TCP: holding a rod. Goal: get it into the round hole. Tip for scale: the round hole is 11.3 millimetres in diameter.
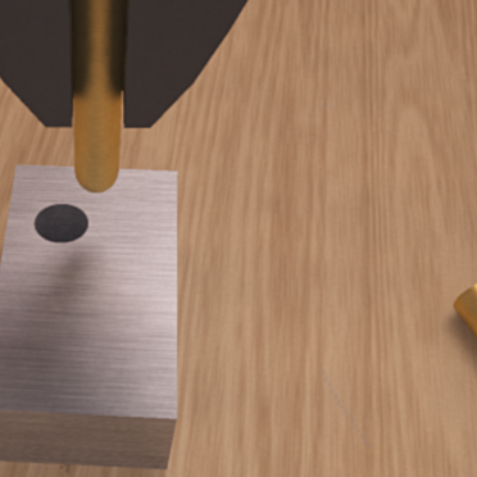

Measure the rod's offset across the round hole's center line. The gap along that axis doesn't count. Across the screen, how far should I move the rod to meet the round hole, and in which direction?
7.1 mm to the left
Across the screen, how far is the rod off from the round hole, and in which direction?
7.1 mm to the right
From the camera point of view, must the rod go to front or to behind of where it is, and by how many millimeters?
To behind, 1.0 mm
